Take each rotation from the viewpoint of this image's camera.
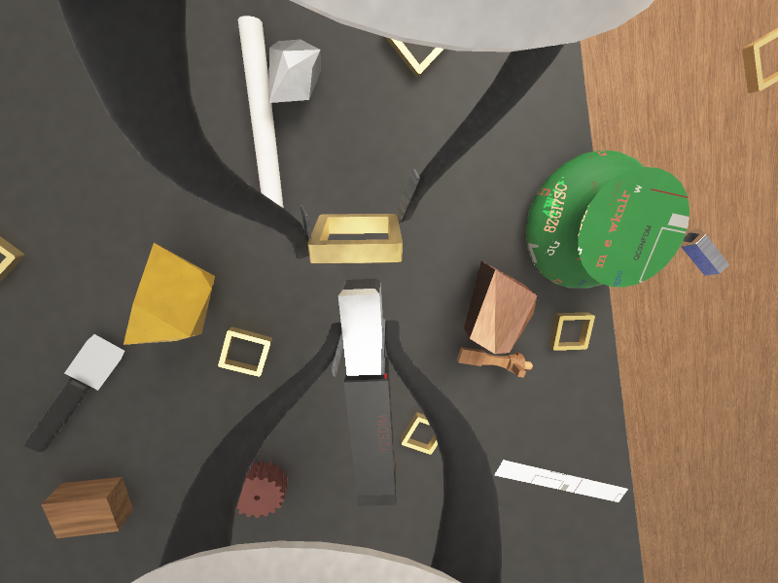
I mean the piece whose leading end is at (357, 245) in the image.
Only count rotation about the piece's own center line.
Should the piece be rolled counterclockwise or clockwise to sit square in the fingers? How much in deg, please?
22° counterclockwise
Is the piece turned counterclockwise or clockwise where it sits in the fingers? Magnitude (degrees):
22° clockwise
